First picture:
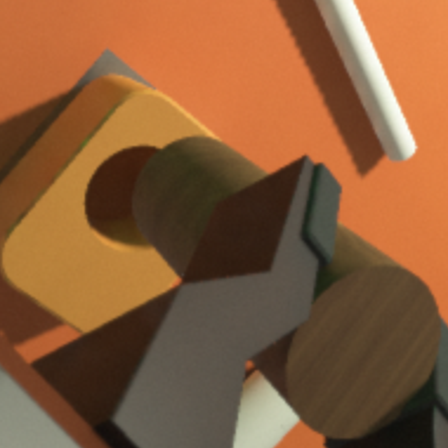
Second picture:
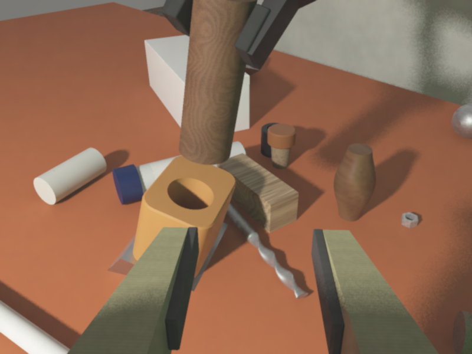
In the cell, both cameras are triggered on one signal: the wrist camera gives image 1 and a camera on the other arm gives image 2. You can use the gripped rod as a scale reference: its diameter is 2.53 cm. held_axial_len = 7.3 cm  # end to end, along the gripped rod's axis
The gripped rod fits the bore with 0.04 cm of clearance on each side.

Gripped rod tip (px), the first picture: (191, 194)
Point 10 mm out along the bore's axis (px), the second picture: (194, 179)
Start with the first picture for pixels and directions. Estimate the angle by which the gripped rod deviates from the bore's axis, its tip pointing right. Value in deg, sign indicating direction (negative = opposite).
-3.9
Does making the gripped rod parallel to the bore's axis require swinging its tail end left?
Yes
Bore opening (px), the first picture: (139, 198)
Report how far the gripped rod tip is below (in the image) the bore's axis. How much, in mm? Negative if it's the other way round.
-8.2
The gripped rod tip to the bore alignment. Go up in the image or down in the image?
Down
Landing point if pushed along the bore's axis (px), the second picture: (190, 203)
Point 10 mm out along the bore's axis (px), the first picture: (148, 207)
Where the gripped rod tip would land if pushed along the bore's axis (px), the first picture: (151, 164)
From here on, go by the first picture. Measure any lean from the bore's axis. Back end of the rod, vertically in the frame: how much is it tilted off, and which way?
6.0°, down
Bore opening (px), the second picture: (190, 193)
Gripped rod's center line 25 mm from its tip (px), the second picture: (211, 104)
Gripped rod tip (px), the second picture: (204, 150)
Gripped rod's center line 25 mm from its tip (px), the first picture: (237, 235)
